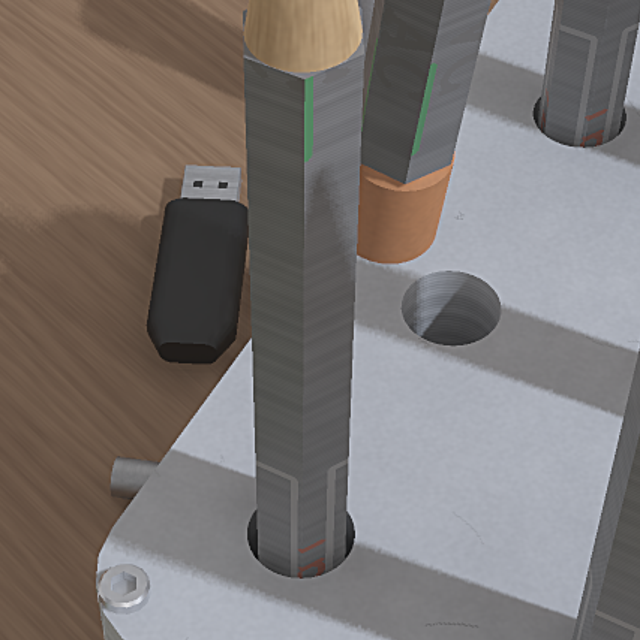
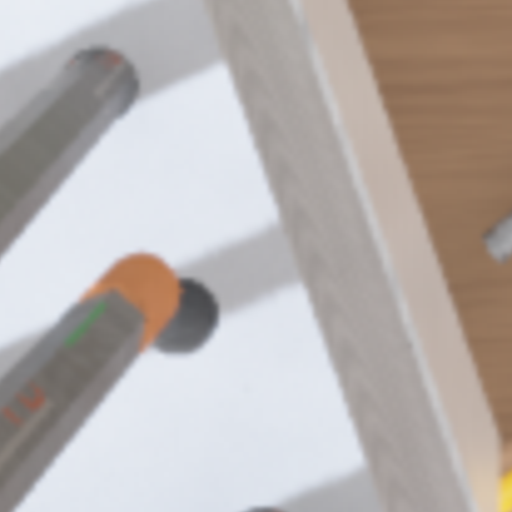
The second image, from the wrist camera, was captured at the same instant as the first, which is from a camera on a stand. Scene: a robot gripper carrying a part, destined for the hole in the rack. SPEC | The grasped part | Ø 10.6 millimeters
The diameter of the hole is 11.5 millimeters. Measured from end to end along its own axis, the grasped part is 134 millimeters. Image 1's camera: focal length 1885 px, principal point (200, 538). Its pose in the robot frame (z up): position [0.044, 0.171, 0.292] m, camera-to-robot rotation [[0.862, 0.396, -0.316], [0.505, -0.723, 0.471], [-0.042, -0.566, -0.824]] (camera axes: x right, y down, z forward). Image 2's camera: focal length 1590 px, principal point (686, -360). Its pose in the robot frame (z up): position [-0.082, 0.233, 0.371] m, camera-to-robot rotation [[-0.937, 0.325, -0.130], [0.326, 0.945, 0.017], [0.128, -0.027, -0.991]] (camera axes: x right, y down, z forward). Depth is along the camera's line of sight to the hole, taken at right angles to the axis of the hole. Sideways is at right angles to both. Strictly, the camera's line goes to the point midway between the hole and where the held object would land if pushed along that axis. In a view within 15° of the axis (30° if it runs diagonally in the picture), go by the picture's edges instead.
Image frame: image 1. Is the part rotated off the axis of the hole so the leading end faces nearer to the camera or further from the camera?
further

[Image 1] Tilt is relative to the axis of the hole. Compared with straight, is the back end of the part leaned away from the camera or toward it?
Toward the camera

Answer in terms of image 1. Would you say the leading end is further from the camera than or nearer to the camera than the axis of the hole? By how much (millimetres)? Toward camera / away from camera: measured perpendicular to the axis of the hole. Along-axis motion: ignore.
9.7 mm nearer
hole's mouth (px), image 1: (451, 307)
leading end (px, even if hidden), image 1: (384, 229)
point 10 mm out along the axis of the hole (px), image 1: (457, 247)
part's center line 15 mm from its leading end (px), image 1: (404, 130)
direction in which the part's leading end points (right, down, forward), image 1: [-0.04, 0.49, 0.87]
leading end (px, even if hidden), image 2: (143, 289)
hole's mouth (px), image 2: (179, 316)
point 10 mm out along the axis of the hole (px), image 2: (166, 344)
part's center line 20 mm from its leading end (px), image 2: (86, 352)
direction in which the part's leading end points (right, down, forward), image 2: [0.00, 0.02, 1.00]
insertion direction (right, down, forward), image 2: [-0.13, 0.03, 0.99]
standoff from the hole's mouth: 22.3 mm
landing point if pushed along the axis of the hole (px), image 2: (175, 231)
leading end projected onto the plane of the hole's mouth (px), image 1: (376, 367)
